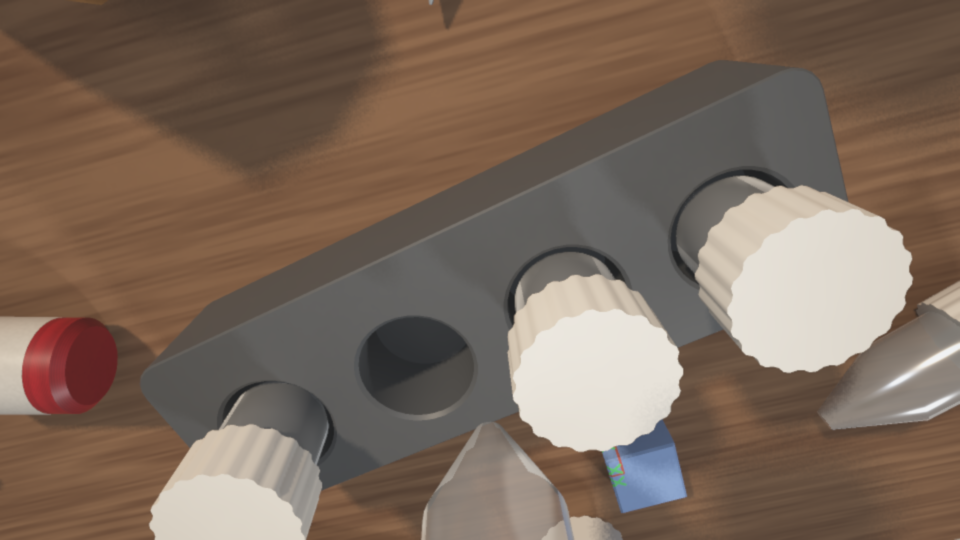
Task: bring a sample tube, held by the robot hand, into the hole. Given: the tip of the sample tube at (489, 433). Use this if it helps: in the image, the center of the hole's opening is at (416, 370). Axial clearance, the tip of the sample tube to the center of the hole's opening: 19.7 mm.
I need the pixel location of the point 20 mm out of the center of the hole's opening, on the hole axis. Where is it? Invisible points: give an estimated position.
(405, 437)

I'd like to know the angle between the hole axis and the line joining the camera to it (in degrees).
34°

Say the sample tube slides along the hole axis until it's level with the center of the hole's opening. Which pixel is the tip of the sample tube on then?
(486, 368)

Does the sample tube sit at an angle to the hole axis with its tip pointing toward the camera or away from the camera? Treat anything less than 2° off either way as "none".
none

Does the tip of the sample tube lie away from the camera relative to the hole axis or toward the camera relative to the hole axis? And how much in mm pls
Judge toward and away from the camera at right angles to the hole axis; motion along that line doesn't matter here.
toward, 1.2 mm

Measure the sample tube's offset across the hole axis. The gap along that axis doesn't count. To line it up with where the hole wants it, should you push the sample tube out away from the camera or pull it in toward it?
Push out

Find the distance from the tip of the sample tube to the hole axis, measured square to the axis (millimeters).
14.0 mm
